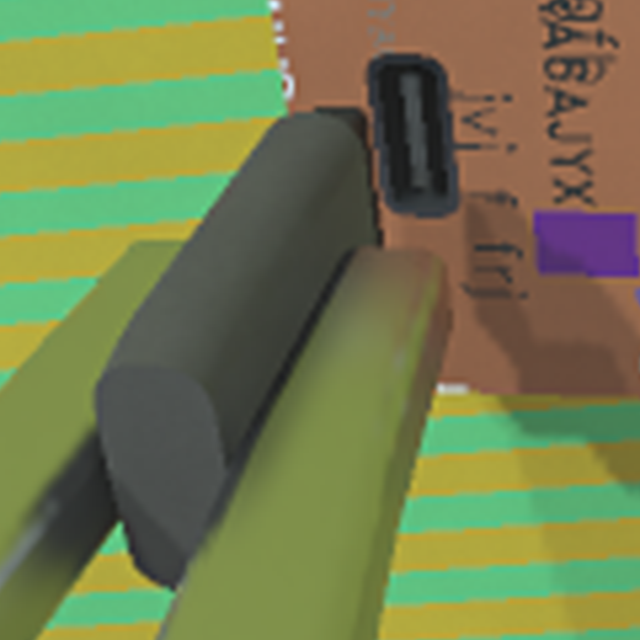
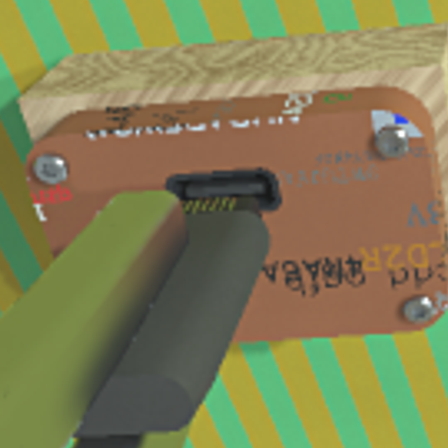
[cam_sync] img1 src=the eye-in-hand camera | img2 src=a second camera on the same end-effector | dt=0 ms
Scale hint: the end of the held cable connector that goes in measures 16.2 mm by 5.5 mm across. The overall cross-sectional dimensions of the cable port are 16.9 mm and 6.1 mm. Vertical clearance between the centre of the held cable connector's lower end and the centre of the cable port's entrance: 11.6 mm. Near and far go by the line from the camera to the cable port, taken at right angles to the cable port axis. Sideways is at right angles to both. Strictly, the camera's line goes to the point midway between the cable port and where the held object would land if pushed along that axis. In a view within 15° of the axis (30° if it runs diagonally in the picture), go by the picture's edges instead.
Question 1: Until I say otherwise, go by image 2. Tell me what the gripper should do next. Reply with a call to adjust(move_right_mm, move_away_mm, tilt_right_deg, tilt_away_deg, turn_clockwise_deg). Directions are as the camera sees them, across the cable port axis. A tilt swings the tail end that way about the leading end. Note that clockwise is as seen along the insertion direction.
adjust(0.4, 3.5, 0, 0, 0)
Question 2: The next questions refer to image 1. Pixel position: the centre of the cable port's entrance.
(414, 137)
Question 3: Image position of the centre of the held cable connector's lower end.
(349, 179)
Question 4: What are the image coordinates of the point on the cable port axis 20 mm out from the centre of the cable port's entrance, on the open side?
(356, 244)
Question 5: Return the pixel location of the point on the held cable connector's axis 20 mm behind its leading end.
(278, 300)
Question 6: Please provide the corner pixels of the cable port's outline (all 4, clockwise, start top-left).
(375, 63), (435, 65), (450, 208), (393, 206)
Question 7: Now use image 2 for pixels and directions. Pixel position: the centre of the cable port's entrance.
(223, 193)
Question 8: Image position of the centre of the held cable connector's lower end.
(209, 213)
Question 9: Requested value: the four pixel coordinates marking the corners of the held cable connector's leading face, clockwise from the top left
(154, 201), (257, 194), (264, 224), (163, 232)
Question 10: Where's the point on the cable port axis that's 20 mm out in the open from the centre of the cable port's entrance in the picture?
(186, 261)
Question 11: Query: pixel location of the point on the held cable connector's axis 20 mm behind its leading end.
(167, 290)
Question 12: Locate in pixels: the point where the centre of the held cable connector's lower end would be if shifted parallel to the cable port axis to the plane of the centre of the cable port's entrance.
(230, 176)
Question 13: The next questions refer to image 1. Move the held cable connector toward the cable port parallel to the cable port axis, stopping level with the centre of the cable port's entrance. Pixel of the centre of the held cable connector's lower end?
(383, 121)
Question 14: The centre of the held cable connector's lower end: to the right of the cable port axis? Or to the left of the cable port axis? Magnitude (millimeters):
left, 3.5 mm
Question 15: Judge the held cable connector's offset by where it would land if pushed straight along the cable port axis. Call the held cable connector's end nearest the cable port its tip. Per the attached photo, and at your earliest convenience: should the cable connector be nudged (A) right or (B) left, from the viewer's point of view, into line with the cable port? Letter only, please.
A
